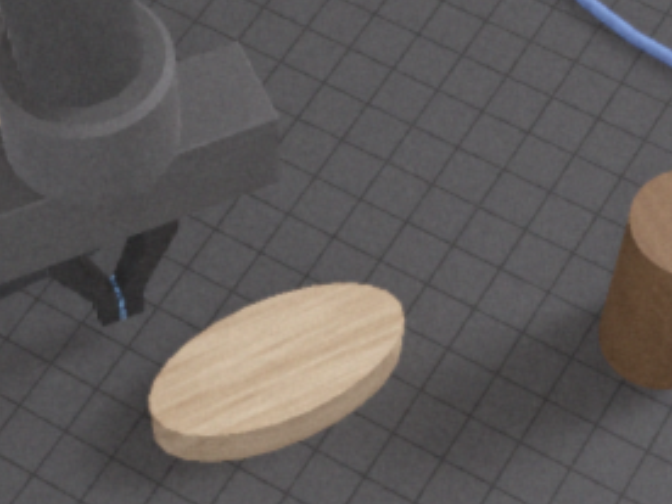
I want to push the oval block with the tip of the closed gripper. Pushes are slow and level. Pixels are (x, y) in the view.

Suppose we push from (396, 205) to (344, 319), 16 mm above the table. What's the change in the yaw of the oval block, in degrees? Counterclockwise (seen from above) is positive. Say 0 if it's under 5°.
-8
